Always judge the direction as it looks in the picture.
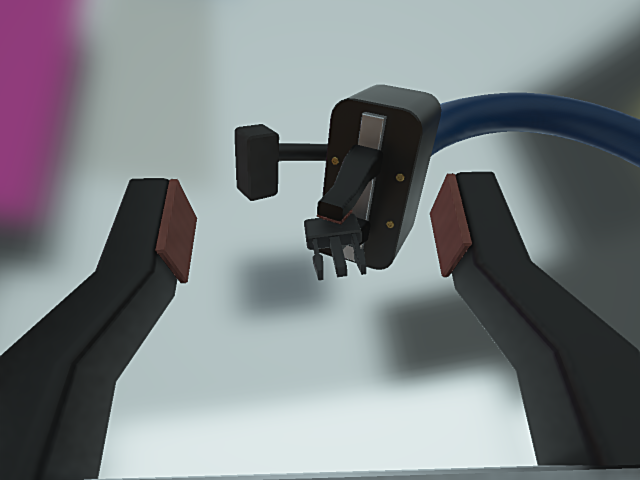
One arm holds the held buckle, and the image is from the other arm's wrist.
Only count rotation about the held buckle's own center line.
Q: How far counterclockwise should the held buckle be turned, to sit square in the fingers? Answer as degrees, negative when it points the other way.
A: -10
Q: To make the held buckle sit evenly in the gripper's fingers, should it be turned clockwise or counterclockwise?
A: Clockwise
